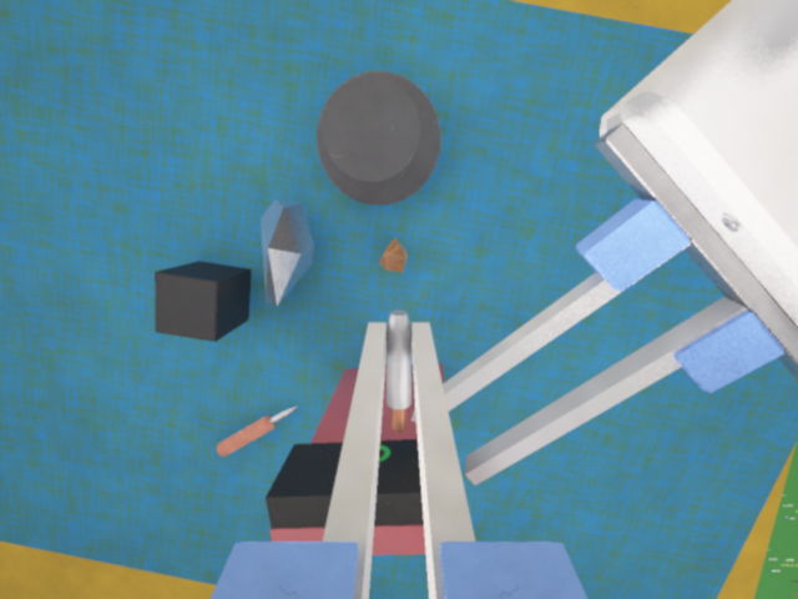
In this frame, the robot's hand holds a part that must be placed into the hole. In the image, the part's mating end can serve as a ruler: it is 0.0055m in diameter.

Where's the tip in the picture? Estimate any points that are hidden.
[398, 427]
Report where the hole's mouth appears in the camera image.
[377, 453]
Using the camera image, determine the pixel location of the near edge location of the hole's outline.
[377, 458]
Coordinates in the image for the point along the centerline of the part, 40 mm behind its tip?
[398, 329]
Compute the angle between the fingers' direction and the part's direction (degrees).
90°
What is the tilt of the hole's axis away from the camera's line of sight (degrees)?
55°
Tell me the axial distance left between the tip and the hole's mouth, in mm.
10 mm
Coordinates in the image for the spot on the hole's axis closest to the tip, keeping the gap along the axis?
[374, 430]
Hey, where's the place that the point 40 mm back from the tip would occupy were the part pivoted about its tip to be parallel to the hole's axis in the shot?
[389, 326]
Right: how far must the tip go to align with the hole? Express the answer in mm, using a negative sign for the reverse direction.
-9
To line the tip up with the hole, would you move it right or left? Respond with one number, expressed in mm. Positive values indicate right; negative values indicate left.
-9
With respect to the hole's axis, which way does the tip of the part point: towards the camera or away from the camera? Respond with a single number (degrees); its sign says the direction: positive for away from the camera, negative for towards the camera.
5
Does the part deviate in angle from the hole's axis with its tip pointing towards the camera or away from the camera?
away
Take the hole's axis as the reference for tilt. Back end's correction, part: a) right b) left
b
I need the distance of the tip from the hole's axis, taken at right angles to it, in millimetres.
9 mm
